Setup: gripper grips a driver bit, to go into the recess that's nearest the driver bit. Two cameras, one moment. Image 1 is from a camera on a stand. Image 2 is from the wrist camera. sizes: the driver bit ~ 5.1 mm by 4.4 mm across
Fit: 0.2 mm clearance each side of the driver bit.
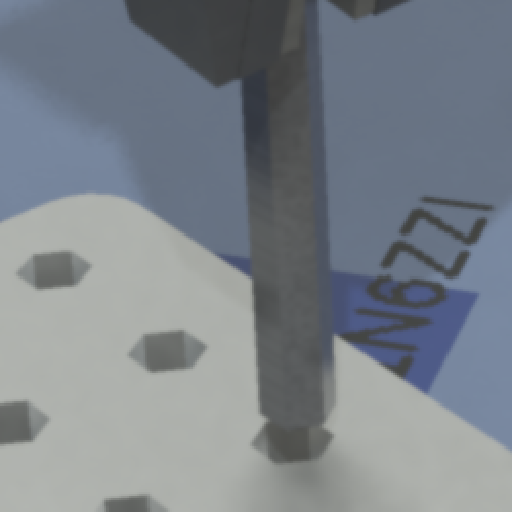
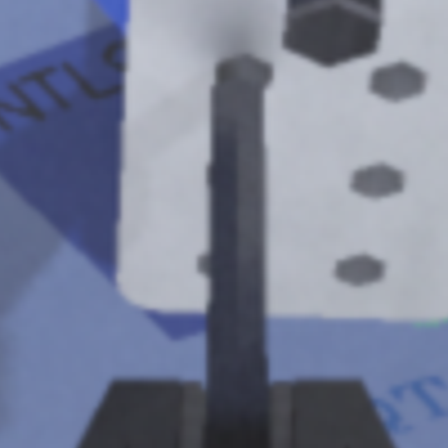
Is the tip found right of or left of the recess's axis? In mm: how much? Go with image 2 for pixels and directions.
0.5 mm left
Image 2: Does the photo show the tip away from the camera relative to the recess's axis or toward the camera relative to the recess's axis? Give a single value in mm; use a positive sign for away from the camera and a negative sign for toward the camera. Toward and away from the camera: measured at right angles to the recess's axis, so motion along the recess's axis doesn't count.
-0.1
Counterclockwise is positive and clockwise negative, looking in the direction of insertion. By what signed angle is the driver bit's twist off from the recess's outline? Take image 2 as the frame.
+4°
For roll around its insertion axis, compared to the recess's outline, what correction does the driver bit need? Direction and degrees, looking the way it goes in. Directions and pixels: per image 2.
Clockwise 4°
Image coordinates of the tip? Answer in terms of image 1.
(298, 411)
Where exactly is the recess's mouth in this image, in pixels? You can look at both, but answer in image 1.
(292, 440)
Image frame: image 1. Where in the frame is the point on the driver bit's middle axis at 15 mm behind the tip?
(287, 212)
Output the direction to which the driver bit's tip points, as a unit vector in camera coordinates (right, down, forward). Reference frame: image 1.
[0.07, 0.90, 0.43]
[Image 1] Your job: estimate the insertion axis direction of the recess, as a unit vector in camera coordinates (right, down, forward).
[0.07, 0.90, 0.43]
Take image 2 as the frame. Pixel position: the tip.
(237, 92)
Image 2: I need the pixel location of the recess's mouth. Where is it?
(244, 74)
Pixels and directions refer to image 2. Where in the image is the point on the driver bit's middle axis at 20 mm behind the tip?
(237, 301)
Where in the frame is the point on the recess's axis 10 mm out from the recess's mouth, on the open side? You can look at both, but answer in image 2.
(244, 171)
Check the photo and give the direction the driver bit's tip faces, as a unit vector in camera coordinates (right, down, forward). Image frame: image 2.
[-0.01, -0.67, 0.75]
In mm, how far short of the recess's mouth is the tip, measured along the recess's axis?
2.0 mm
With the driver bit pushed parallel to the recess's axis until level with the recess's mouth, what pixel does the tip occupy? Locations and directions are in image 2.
(238, 74)
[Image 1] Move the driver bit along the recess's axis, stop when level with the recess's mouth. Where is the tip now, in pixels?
(299, 437)
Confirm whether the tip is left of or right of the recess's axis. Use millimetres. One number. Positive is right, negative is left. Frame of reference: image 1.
+0.5
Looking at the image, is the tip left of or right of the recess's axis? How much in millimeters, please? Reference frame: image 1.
0.5 mm right
